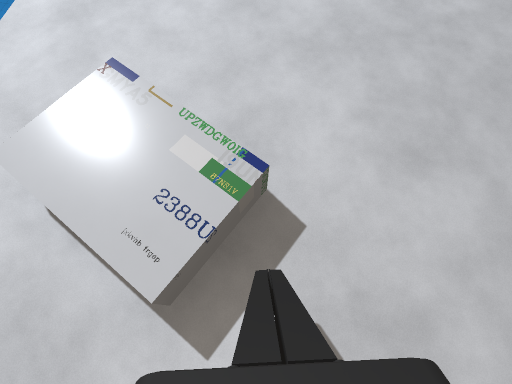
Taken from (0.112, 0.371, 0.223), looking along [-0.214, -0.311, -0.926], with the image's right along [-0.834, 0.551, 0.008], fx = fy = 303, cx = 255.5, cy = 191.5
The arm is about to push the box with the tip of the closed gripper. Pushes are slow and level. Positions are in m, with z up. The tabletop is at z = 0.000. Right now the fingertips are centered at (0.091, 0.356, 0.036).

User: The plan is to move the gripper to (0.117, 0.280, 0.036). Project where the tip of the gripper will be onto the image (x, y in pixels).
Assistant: (171, 195)

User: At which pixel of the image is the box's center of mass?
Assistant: (139, 172)

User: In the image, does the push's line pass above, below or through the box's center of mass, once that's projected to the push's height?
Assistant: Through it

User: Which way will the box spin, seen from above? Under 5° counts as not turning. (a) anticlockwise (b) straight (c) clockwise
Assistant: b

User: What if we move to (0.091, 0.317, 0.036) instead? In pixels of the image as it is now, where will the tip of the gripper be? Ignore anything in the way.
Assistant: (234, 221)

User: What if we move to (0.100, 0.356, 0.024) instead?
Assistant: (256, 282)

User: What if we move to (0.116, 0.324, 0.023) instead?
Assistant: (208, 254)
